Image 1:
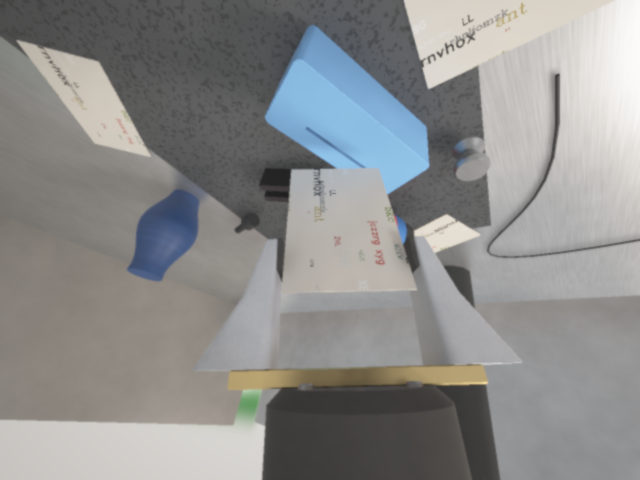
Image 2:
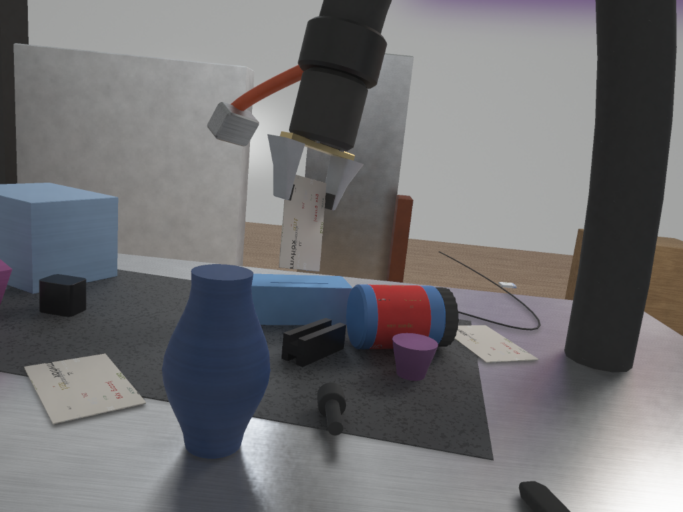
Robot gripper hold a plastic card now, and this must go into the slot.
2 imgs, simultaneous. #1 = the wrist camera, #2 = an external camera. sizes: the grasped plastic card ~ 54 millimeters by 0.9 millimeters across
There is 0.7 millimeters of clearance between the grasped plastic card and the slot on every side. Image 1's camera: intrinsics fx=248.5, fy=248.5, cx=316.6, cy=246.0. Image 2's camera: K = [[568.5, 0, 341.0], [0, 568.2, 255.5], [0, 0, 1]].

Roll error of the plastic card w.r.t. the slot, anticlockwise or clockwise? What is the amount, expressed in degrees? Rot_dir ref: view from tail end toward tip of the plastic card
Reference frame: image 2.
35° anticlockwise

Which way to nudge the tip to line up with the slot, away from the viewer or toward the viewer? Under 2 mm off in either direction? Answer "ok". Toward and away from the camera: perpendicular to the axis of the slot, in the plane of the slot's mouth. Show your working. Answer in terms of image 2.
Image 2: tip at (299, 269), slot at (299, 283)
Image 1: tip at (335, 169), slot at (342, 152)
Let g be the gap along the axis, d the offset away from image 2's camera, and s the offset to the right in image 2
s ≈ -1.1 mm
In image 2 it looks 12.5 mm out along the axis: 0.96 g + 0.27 d = 12.5
In image 1 it looks 10.0 mm out along the axis: 0.65 g - 0.57 d + 0.51 s = 10.0
Solving: g = 13.8 mm, d = -2.8 mm
Answer: away

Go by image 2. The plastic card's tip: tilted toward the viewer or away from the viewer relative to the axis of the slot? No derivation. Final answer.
toward

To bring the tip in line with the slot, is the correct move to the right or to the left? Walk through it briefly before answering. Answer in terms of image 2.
Tip at (299, 269), slot at (299, 283)
Gap along the axis ≈ 13.8 mm
Pushed straight in, it lands at (298, 283)
Its miss has a component of 1.2 px to the left
Scale that way ≈ 1.07 px/mm
Offset = 1.2 / 1.07 = 1.1 mm
Answer: right
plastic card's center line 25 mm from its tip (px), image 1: (338, 194)
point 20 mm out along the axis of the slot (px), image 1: (338, 175)
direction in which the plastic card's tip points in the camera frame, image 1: [-0.02, -0.77, 0.64]
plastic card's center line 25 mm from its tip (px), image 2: (302, 242)
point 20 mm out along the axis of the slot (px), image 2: (301, 262)
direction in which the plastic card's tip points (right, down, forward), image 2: [-0.08, 1.00, -0.05]
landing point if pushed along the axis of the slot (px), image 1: (337, 153)

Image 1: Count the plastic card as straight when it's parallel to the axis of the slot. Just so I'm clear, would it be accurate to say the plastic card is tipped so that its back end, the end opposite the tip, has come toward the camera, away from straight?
Yes
